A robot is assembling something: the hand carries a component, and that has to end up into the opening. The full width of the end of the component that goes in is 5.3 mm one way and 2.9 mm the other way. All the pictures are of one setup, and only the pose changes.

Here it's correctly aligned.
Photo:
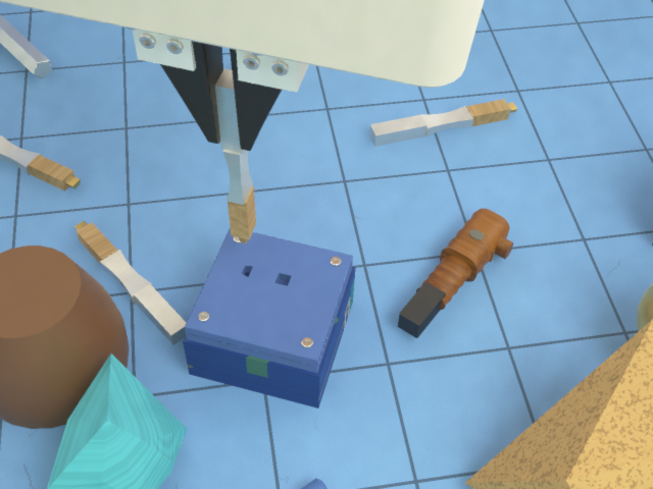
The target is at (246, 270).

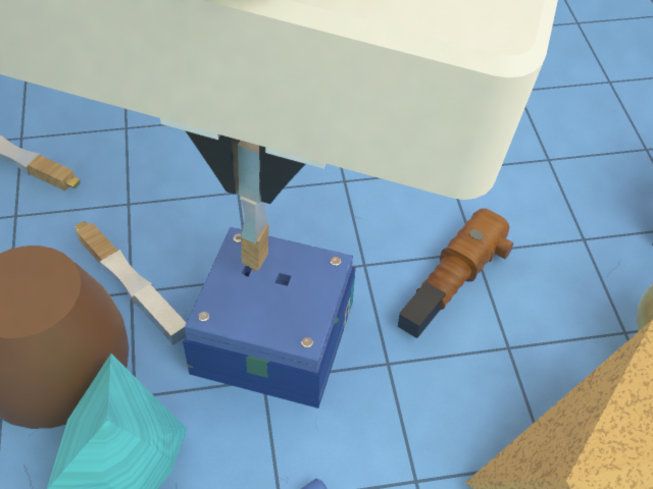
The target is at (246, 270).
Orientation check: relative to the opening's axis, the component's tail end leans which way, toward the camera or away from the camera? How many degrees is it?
8° toward
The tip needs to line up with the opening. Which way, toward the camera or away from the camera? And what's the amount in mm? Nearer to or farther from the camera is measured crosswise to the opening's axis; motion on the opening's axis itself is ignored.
5.0 mm away
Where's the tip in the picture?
(255, 264)

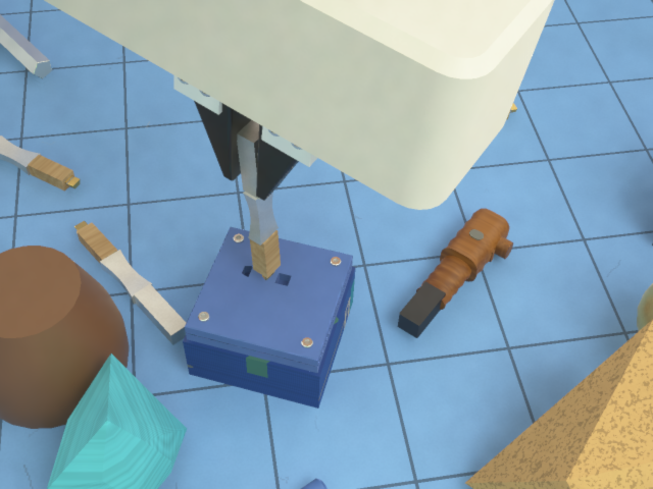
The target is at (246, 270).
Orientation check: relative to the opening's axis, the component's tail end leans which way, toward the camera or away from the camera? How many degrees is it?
1° away
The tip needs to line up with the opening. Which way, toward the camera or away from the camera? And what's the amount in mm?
2.8 mm away
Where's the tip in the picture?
(267, 274)

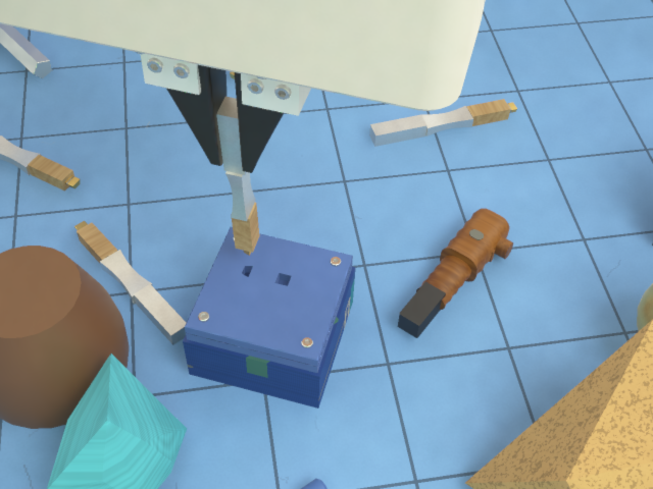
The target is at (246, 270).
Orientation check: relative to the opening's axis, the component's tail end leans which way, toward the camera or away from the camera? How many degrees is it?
3° toward
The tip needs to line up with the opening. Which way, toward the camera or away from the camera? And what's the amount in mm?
2.9 mm toward
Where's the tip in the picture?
(248, 249)
